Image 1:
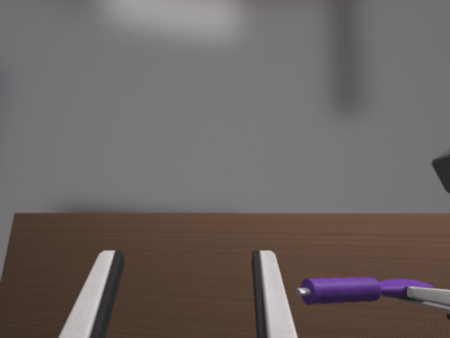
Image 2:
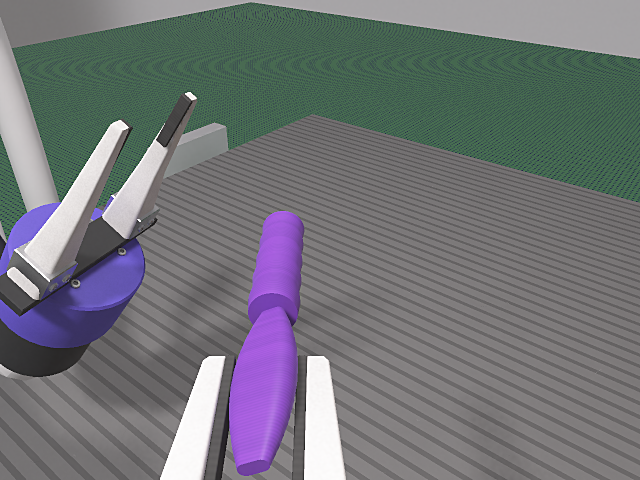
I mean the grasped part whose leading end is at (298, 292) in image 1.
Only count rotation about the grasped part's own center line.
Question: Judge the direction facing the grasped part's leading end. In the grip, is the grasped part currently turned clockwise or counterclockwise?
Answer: clockwise
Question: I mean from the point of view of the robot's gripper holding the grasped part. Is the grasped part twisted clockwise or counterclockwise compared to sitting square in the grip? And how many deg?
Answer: 22° counterclockwise
